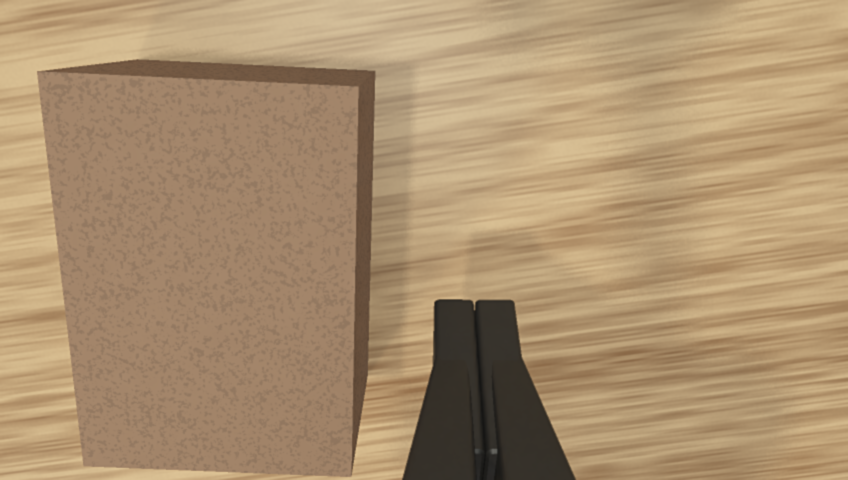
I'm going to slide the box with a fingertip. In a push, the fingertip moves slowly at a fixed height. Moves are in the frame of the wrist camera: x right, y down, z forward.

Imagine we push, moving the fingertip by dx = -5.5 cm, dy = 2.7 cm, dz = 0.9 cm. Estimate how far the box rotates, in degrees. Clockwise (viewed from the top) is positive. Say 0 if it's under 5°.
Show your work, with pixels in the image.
The push goes from (472, 331) to (215, 453).
In the image, it goes mostly left.
The center of mass is at (238, 256). Projected to the push's height, it's at (214, 285).
The push's line passes below the center of mass.
Pushing left, below the center of mass, turns it clockwise.
Answer: 39

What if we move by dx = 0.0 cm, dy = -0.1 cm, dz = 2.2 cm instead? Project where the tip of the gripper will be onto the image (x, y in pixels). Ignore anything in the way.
(465, 316)

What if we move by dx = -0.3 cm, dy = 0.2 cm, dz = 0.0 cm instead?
(458, 339)

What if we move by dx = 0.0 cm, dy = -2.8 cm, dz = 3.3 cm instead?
(462, 201)

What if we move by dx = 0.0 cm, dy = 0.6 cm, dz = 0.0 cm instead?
(472, 360)

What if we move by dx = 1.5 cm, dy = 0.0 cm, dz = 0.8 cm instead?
(540, 326)
